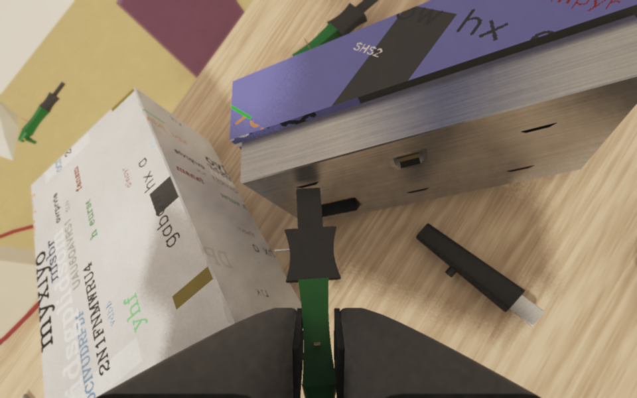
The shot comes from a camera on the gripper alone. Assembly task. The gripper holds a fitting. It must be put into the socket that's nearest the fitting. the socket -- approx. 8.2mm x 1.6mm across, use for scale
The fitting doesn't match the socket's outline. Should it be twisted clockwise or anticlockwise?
anticlockwise
